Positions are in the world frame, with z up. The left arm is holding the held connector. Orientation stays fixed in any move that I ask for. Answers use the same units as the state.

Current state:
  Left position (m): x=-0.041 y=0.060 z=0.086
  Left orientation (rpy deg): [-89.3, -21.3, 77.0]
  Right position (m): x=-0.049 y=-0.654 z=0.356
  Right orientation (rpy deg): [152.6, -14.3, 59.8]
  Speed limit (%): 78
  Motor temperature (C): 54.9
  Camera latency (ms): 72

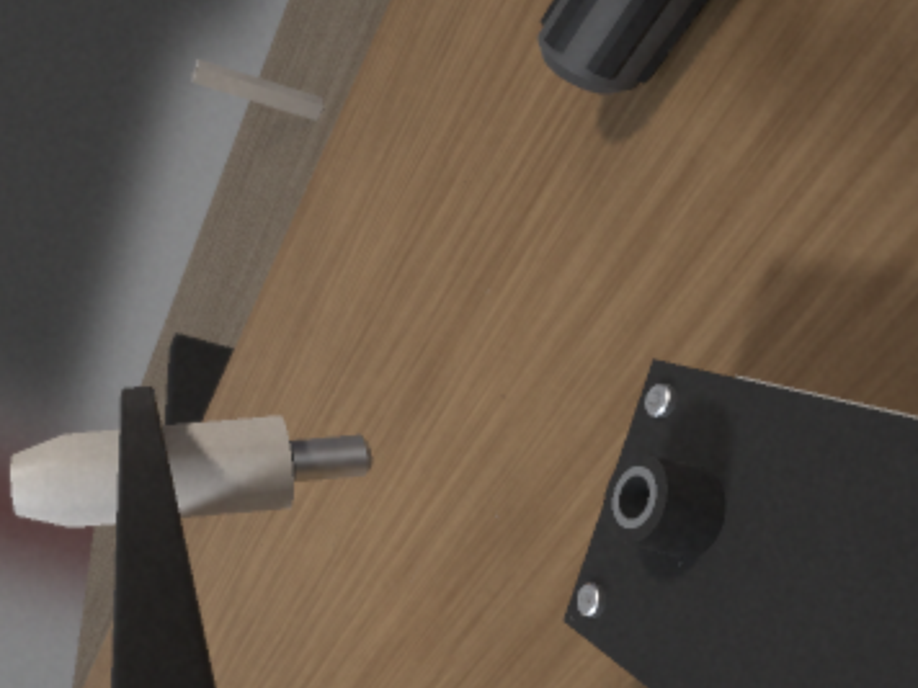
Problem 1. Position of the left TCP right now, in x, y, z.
x=-0.041 y=0.060 z=0.086
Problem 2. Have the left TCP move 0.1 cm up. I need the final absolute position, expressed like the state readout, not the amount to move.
x=-0.041 y=0.060 z=0.087
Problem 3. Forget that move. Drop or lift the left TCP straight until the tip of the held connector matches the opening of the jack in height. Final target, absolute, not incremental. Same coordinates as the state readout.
x=-0.041 y=0.060 z=0.053
